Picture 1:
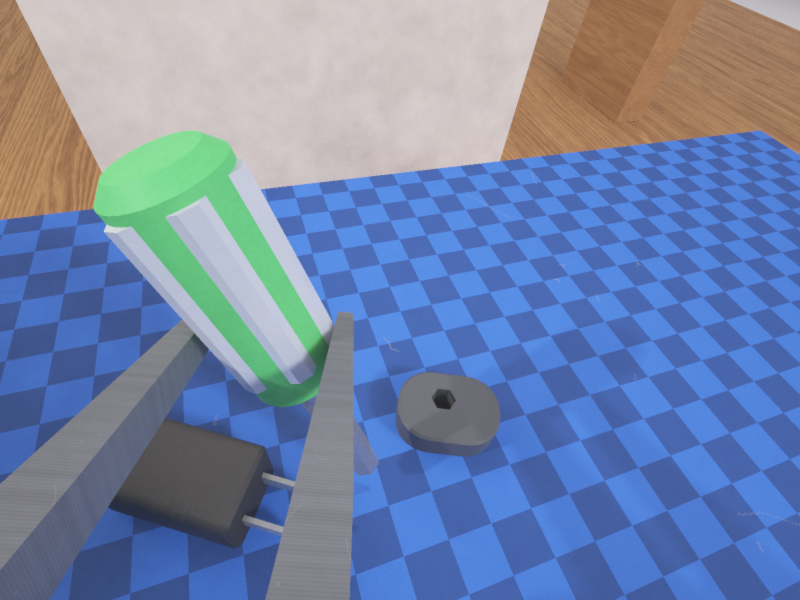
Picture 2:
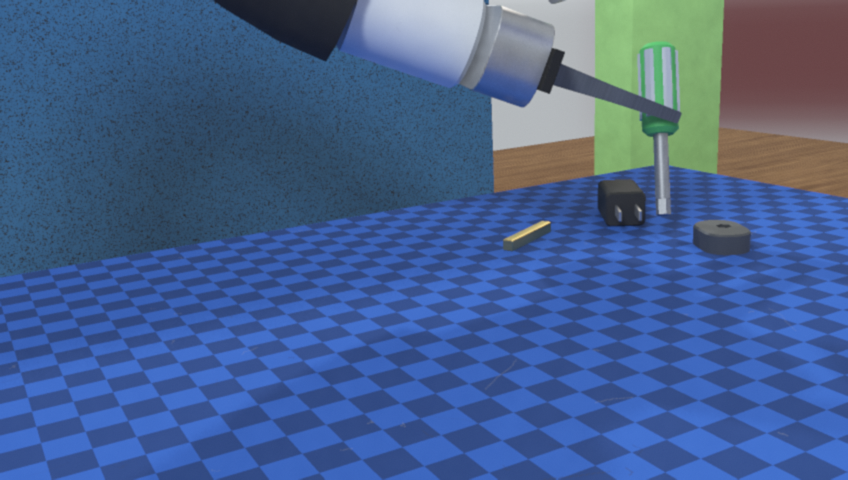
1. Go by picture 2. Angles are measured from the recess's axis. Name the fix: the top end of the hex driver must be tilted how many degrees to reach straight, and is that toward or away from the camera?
20 degrees toward the camera
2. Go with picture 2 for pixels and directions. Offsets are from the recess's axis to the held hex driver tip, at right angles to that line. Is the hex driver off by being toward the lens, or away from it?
Away from the lens, 12.8 mm.
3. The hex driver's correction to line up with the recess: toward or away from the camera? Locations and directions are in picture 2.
Toward
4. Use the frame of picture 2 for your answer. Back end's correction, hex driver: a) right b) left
a
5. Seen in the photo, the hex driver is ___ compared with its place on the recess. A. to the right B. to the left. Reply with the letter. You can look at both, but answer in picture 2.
B
